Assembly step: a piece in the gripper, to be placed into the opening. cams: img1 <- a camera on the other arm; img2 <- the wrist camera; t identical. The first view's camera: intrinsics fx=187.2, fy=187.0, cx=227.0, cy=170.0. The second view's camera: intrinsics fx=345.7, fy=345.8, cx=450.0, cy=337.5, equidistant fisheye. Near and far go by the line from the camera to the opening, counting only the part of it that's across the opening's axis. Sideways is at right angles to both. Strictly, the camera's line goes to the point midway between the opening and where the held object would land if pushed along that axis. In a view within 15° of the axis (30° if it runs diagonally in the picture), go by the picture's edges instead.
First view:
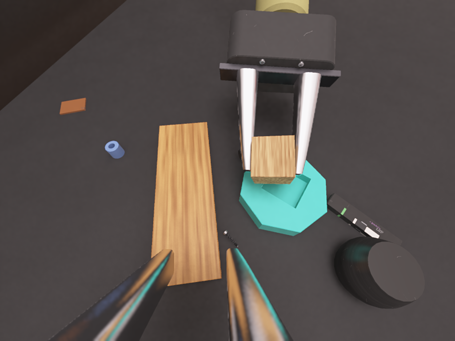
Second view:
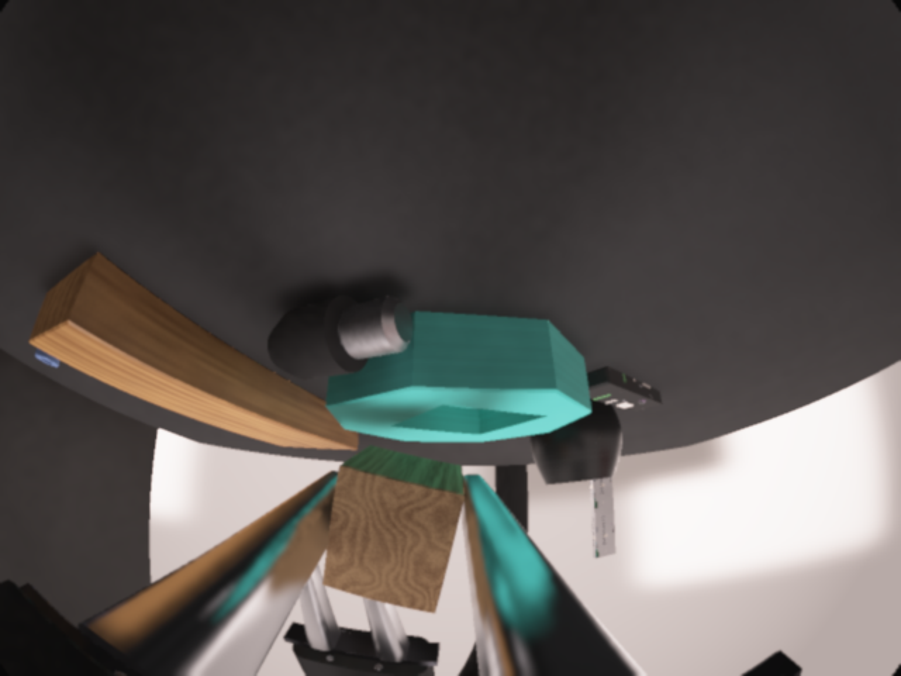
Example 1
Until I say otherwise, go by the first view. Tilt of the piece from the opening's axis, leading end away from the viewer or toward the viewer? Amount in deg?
away, 21°
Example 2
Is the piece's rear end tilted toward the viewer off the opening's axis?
yes
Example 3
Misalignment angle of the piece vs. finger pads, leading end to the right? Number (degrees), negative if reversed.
+12
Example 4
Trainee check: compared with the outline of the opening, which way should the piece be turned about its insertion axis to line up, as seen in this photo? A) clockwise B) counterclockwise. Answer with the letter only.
A
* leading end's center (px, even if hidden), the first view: (271, 167)
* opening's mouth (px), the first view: (286, 183)
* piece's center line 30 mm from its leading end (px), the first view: (272, 159)
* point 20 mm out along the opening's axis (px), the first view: (292, 174)
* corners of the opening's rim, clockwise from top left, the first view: (278, 160), (311, 178), (295, 208), (260, 187)
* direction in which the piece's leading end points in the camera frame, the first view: [0.22, 0.21, 0.95]
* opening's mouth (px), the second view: (466, 422)
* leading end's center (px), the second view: (409, 466)
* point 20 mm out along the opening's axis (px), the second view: (467, 482)
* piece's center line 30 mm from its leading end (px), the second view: (392, 551)
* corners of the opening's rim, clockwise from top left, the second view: (390, 426), (444, 403), (548, 415), (479, 434)
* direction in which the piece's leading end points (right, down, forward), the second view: [0.20, -0.97, 0.14]
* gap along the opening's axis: 15.2 mm
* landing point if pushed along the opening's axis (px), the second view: (410, 417)
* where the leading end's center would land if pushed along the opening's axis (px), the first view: (268, 174)
